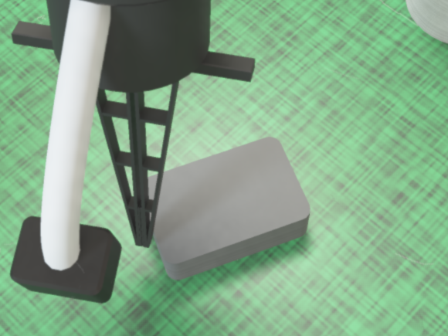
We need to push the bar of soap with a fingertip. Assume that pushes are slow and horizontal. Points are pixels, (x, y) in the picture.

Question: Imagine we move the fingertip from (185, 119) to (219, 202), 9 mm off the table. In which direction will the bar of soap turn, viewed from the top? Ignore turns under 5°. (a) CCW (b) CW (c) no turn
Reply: c
